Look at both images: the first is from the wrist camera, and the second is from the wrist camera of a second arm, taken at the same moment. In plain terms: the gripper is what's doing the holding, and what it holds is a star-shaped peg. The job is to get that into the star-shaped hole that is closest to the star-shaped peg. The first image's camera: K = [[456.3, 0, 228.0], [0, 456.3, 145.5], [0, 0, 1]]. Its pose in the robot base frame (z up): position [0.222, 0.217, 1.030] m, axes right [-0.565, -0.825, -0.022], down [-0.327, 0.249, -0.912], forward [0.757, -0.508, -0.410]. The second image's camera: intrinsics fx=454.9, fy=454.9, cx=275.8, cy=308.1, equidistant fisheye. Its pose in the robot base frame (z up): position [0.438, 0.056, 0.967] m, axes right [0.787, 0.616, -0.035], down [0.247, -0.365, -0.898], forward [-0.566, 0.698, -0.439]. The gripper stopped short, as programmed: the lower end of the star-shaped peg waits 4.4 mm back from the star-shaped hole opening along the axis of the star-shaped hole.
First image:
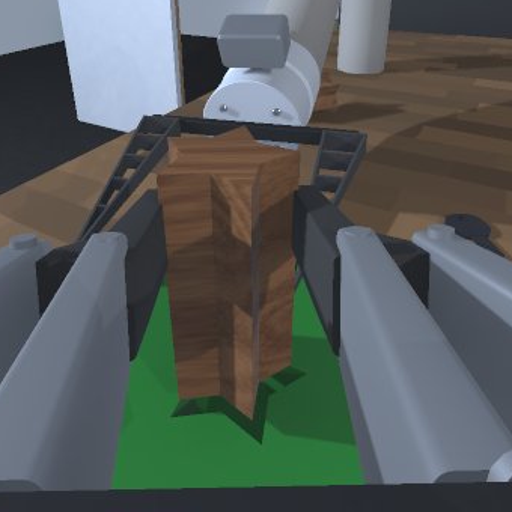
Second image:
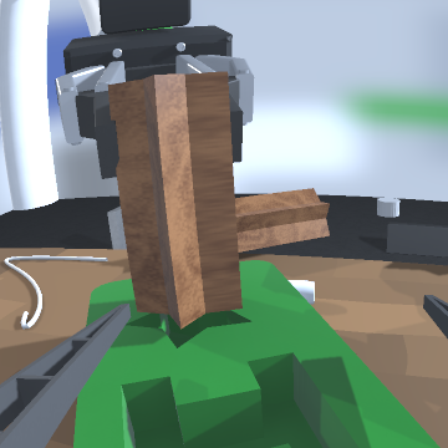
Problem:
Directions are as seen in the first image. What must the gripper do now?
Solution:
It's lined up and straight, so push it straight in.
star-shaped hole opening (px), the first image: [234, 375]
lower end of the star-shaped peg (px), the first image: [230, 366]
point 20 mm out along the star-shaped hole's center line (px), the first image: [232, 332]
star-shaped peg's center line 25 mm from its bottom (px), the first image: [228, 311]
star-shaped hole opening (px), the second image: [190, 313]
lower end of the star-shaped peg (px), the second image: [191, 302]
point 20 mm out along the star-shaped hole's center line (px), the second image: [183, 264]
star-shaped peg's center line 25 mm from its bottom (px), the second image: [184, 239]
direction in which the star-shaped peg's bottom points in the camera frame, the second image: [0.04, 0.90, 0.43]
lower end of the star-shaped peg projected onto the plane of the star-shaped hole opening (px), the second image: [192, 313]
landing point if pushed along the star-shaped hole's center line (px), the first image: [230, 375]
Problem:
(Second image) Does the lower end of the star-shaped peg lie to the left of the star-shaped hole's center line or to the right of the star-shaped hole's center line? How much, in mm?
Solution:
right, 1.1 mm
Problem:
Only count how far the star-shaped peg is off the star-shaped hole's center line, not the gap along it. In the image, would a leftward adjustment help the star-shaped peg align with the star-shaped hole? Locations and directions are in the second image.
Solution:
Yes
